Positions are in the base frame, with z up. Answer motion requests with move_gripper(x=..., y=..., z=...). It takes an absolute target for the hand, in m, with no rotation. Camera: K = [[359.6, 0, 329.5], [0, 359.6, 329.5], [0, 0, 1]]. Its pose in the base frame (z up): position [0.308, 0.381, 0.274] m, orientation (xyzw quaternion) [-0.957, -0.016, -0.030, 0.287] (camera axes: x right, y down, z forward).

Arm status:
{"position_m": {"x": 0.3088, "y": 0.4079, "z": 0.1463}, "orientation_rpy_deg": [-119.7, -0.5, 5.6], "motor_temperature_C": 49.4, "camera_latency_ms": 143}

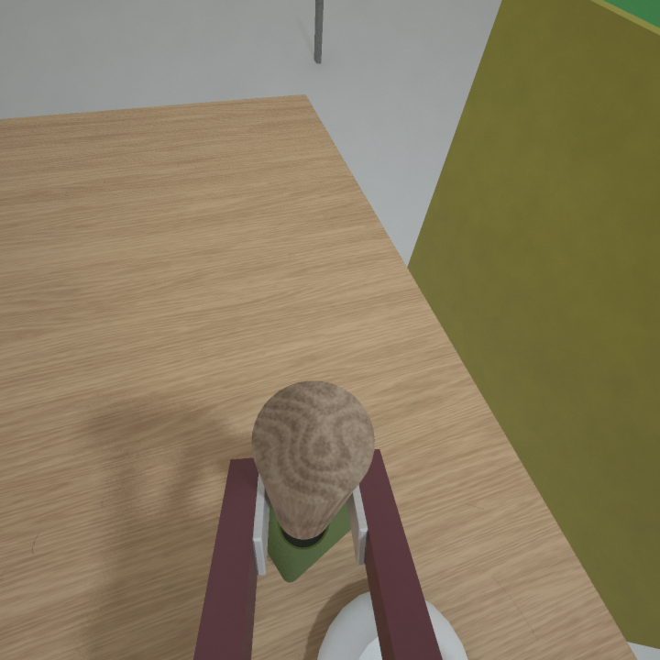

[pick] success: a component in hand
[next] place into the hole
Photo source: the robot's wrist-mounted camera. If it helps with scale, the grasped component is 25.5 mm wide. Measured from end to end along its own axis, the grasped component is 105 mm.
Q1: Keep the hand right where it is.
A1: move_gripper(x=0.3088, y=0.4079, z=0.1463)
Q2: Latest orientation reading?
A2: [-119.7, -0.5, 5.6]
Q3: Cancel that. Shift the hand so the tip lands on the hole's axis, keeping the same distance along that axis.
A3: move_gripper(x=0.3088, y=0.4084, z=0.1463)
